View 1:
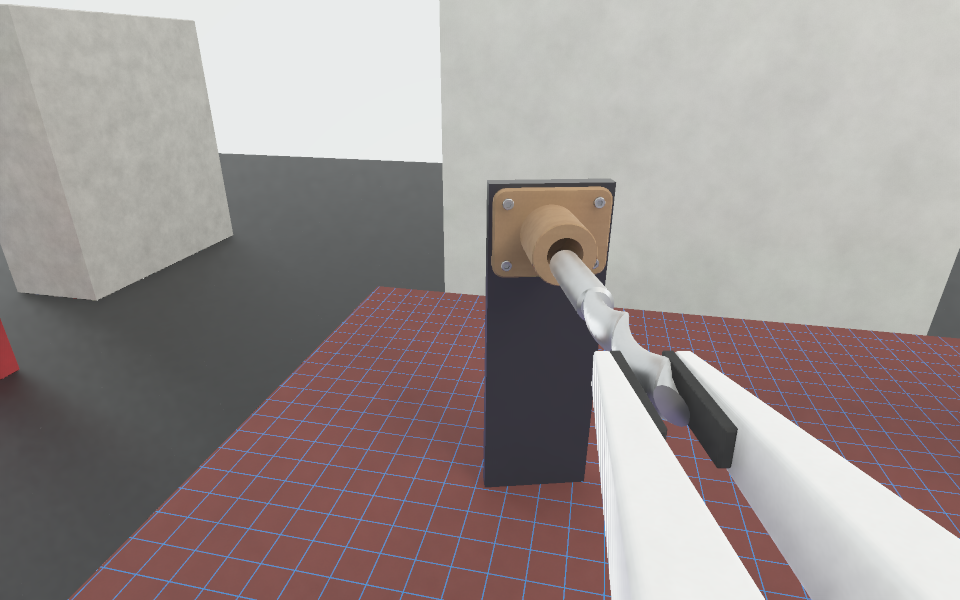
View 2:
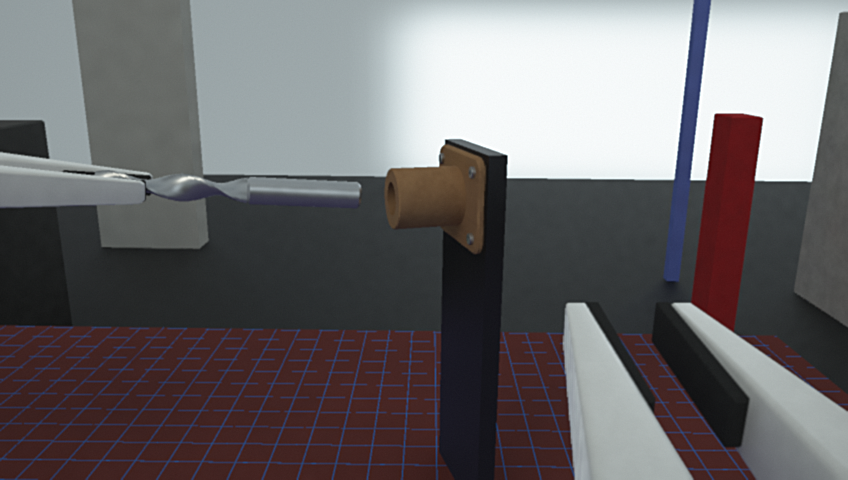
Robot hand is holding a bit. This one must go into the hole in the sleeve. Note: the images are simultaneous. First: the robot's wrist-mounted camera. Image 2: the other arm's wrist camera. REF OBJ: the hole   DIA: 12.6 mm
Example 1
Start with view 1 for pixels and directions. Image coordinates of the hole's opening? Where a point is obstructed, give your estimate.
(565, 255)
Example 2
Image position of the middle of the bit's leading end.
(564, 263)
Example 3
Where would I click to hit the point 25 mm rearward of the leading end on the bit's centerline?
(582, 287)
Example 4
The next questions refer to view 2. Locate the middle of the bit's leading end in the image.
(359, 195)
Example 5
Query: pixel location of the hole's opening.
(391, 199)
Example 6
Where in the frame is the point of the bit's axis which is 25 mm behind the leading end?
(291, 192)
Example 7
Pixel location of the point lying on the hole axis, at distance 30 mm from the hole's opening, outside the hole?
(310, 203)
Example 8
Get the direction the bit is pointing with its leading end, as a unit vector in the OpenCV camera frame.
[0.96, 0.03, 0.26]
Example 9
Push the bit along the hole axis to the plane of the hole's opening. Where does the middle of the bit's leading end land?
(389, 194)
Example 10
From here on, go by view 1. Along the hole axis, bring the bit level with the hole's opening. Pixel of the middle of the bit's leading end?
(556, 252)
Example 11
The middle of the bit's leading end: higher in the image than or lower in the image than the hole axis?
higher
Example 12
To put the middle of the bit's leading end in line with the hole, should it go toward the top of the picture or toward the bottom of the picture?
down
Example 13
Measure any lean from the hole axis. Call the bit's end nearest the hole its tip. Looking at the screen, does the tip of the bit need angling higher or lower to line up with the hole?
Higher
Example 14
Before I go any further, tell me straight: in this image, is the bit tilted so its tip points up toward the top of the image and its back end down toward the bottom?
No
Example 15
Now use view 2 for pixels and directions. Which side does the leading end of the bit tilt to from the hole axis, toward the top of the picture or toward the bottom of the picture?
down
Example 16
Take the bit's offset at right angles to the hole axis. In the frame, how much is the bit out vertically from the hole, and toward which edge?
1.9 mm, toward the top edge
